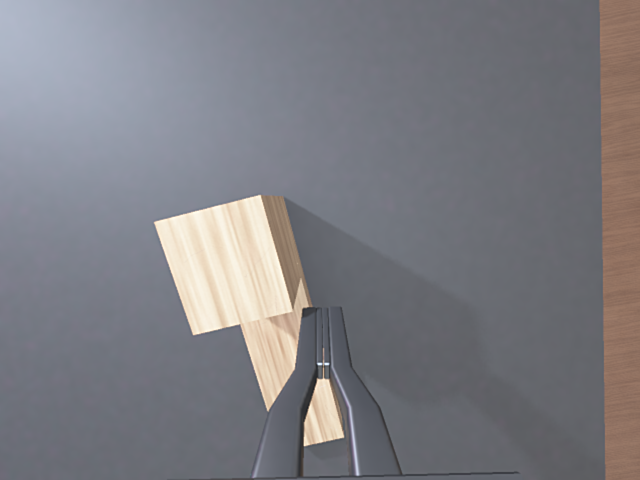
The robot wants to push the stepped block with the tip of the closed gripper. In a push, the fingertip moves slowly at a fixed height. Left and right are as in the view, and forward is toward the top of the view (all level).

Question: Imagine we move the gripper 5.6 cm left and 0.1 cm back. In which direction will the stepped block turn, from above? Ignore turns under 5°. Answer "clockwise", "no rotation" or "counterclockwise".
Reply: no rotation

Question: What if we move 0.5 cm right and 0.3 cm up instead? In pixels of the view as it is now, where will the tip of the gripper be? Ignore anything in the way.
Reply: (332, 318)

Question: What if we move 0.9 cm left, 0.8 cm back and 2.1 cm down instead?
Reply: (305, 311)

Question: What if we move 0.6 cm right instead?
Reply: (334, 315)

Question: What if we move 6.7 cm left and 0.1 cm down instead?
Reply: (183, 314)
